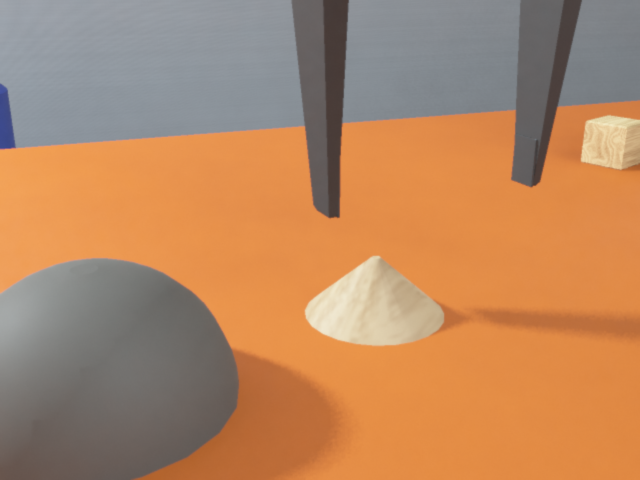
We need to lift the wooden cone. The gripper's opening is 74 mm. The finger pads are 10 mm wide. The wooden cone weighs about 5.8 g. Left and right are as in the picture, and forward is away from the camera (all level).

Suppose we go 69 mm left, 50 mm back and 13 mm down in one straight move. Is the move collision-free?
No
